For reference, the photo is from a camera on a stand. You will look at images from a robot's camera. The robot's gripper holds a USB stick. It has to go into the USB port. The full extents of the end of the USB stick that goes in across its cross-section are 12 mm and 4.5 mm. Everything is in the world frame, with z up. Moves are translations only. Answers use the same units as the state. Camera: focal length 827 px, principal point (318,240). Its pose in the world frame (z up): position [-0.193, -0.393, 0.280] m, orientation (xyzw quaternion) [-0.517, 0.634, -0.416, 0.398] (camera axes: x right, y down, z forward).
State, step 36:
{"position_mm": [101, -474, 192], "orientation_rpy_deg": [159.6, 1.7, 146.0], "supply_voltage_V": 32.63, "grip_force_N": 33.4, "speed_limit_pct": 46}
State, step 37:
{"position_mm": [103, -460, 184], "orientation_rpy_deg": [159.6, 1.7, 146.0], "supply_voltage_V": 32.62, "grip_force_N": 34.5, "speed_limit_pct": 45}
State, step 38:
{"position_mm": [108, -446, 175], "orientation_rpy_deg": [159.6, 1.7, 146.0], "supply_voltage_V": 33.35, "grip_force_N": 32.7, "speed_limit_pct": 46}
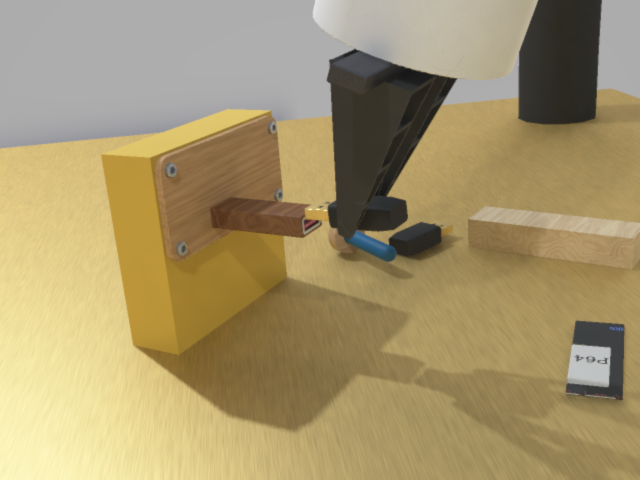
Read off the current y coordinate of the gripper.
-446 mm

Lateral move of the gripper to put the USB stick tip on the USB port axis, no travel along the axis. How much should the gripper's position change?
[1, -1, -6]

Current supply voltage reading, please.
33.35 V

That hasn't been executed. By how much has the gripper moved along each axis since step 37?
[5, 14, -9]
